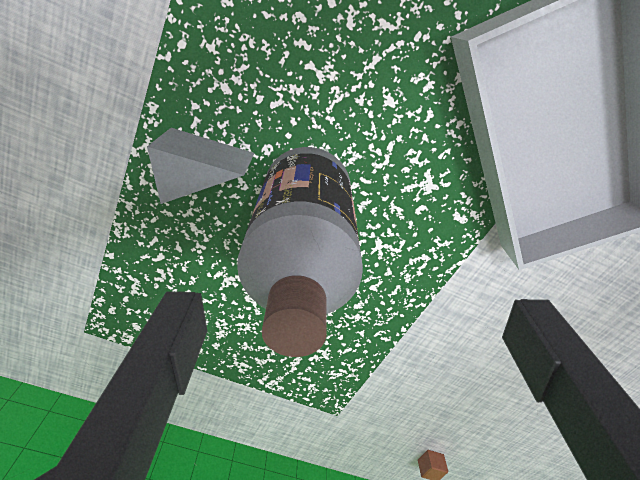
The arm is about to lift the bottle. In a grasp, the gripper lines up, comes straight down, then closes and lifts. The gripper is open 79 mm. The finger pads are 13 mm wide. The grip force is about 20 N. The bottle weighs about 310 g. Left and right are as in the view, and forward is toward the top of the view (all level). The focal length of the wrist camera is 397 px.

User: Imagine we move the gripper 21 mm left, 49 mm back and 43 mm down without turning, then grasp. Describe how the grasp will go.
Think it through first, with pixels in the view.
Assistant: Open fingertips: (199, 333) and (388, 337)
Their height above the table: 162 mm
Way in: clear.
Between the pads: nothing. They close 4 mm short of it.
Answer: The fingers miss it, and close on air.
